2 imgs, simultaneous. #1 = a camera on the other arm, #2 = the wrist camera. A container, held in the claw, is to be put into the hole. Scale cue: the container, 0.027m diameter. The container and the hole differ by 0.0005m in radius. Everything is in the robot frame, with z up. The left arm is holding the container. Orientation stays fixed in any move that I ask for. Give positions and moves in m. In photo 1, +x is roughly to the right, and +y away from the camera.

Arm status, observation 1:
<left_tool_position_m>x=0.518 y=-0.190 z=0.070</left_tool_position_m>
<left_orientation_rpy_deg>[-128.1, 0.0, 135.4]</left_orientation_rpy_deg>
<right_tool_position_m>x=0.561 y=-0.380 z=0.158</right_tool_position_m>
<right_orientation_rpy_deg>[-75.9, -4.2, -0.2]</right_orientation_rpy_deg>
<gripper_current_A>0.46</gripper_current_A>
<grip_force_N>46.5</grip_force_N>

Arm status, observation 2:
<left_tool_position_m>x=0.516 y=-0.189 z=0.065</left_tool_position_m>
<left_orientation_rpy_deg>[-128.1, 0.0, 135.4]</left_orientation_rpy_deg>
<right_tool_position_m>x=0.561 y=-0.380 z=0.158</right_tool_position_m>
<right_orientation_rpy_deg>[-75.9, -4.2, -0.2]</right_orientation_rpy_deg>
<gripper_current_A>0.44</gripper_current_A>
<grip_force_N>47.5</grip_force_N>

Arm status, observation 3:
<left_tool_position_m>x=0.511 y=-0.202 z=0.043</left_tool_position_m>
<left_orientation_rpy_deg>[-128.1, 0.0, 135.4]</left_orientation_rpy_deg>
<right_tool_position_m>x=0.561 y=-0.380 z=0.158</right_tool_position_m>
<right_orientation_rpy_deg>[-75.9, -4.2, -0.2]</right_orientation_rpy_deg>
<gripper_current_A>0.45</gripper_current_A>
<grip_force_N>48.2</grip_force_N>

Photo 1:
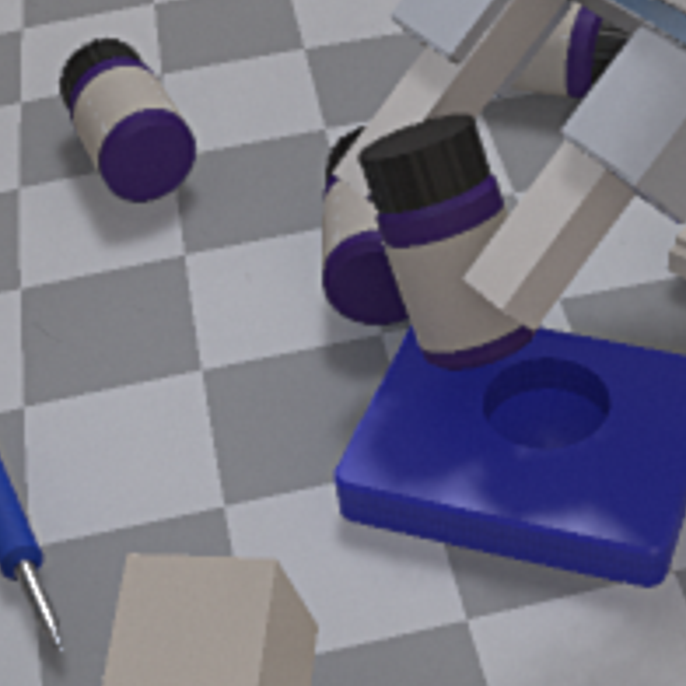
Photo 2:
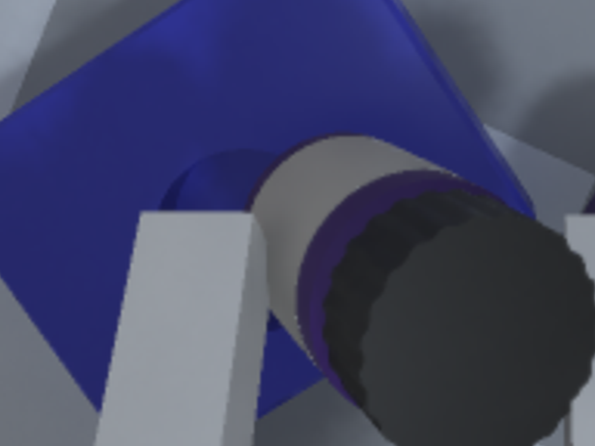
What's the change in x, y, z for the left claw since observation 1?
x=-0.007 y=-0.012 z=-0.027
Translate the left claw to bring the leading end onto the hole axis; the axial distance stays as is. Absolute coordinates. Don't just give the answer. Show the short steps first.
Now at x=0.511 y=-0.202 z=0.043
Move by x=0.014 y=-0.007 z=0.000
x: 0.511 + 0.014 = 0.525
y: -0.202 - 0.007 = -0.209
z: 0.043 + 0.000 = 0.043
So: x=0.525 y=-0.209 z=0.043
